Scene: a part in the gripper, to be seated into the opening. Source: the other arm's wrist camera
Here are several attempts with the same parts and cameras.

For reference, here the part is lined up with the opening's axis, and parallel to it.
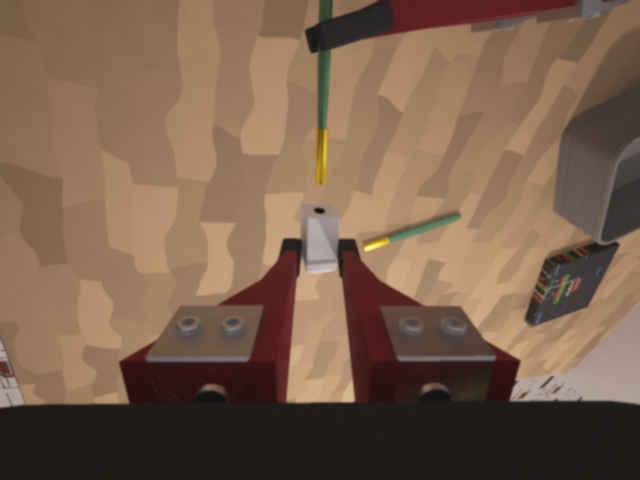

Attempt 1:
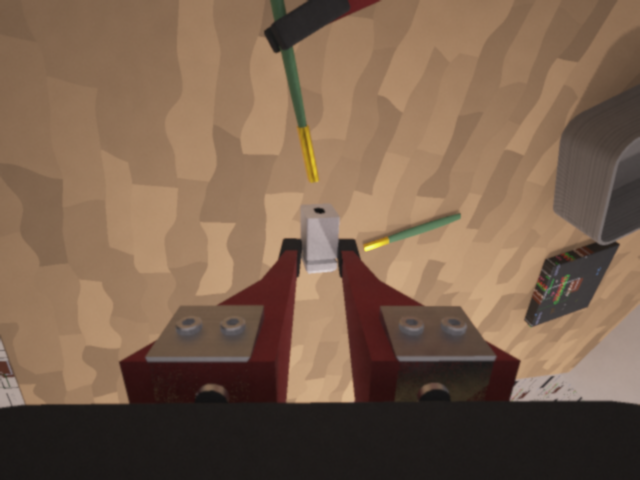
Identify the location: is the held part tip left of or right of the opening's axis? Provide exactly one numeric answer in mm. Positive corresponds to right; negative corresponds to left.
-2
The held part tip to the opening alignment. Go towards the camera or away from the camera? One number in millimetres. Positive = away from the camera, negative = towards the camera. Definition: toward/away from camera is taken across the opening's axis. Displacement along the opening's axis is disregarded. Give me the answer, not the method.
+1
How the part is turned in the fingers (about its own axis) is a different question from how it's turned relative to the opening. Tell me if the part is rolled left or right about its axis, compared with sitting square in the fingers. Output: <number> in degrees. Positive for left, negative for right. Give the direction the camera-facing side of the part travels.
0
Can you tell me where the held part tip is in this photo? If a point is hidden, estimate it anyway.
(313, 180)
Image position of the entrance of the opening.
(319, 210)

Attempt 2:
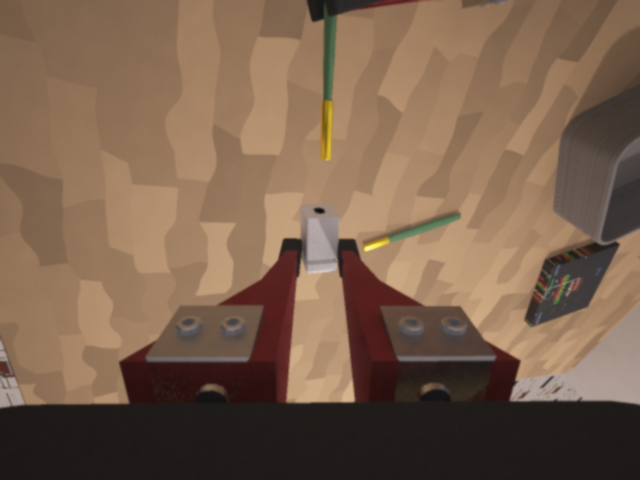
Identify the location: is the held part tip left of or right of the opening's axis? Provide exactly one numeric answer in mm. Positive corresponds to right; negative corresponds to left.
+2
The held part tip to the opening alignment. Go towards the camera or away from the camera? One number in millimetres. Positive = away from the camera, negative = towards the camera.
0
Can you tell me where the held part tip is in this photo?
(325, 158)
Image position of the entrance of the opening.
(319, 210)

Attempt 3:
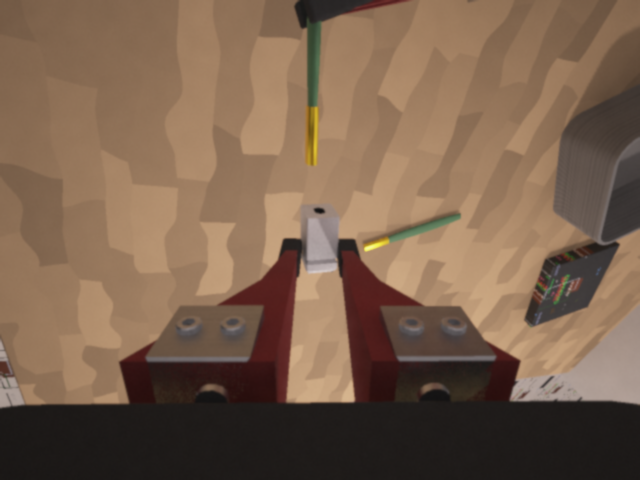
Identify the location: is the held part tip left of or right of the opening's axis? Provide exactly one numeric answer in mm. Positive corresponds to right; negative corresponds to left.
-4
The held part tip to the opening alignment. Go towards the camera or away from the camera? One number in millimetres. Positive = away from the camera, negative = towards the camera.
0
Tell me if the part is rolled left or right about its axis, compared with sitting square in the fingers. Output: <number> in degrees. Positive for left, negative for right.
-5
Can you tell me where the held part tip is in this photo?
(311, 163)
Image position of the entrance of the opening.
(319, 210)

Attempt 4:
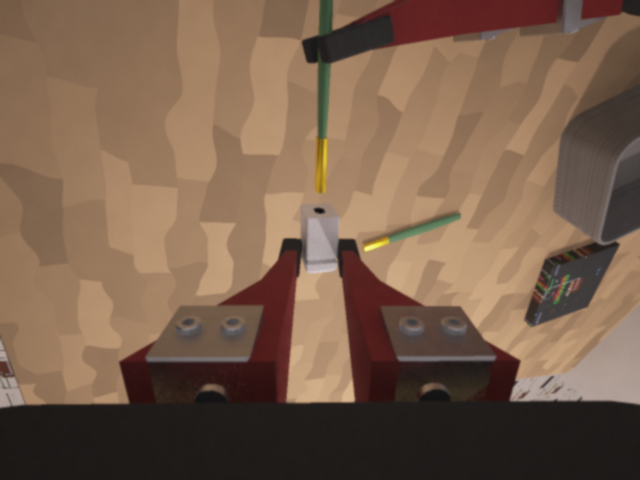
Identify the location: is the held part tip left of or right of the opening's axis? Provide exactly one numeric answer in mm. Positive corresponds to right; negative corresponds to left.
0
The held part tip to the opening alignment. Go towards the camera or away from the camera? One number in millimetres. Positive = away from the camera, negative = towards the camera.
0
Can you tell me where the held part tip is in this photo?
(320, 190)
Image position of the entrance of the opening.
(319, 210)

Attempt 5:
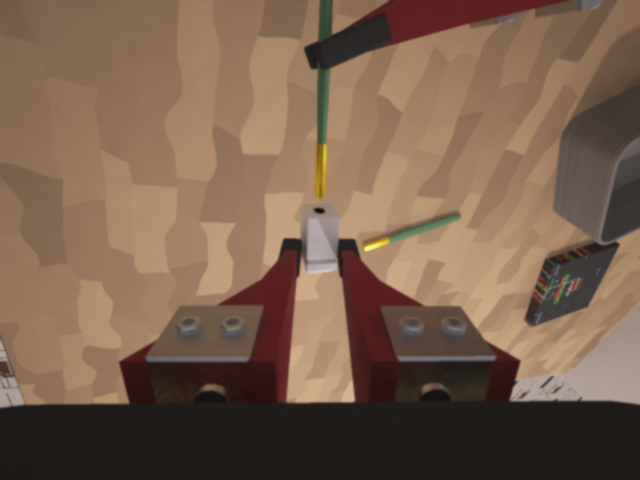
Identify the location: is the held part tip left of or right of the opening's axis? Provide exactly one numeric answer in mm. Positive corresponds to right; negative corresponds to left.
0
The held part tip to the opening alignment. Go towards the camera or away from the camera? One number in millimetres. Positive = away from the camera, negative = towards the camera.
0
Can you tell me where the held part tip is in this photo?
(319, 195)
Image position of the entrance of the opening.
(319, 210)

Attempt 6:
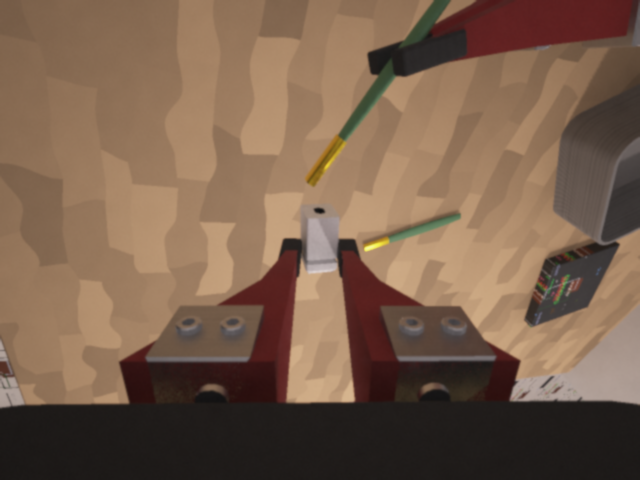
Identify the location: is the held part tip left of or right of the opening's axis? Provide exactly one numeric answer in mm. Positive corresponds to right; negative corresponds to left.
-4
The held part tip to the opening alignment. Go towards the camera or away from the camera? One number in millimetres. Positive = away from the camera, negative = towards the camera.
+2
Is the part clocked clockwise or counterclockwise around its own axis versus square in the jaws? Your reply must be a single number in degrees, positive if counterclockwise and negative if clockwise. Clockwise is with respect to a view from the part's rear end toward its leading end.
-1
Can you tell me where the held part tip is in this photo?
(309, 182)
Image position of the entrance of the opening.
(319, 210)

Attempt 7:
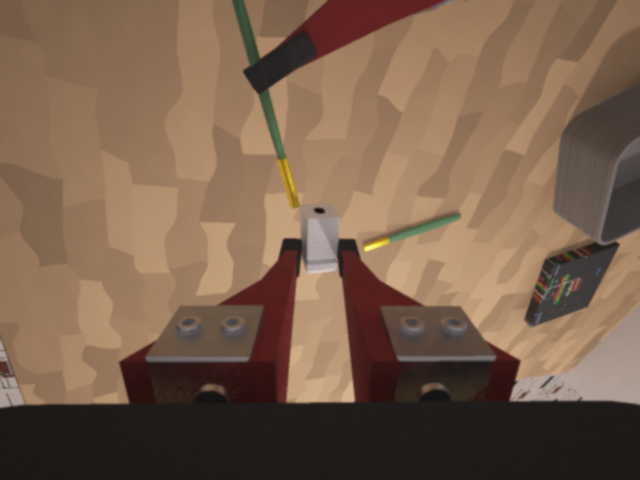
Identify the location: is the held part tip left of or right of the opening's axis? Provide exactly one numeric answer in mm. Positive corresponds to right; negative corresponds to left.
-9
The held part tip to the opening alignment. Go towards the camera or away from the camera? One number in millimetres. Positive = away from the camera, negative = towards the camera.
-3
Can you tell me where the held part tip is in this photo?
(294, 205)
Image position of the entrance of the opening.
(319, 210)
